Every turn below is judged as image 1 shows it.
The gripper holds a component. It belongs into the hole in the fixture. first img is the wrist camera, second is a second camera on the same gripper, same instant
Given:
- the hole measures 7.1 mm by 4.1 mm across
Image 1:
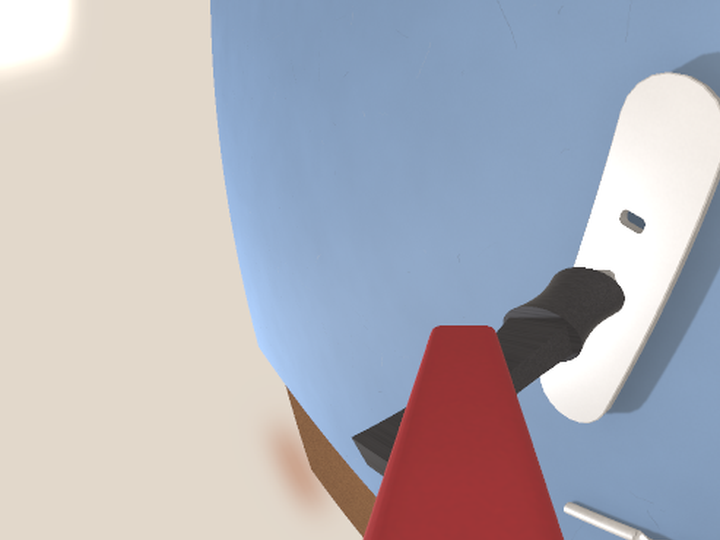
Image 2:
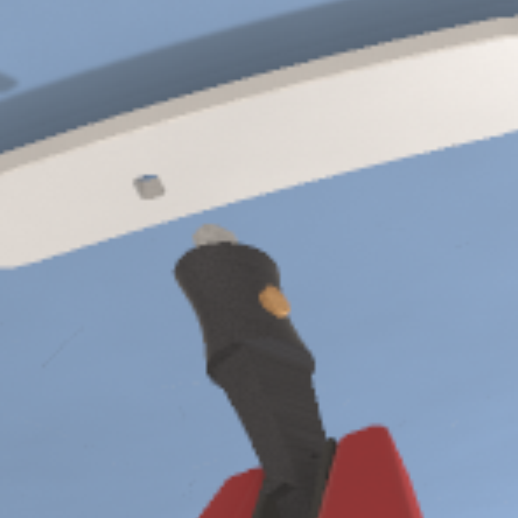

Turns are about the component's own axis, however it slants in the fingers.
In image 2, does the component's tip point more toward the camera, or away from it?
Away

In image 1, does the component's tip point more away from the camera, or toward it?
Away

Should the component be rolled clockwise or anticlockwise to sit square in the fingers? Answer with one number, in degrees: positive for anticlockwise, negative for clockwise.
-18
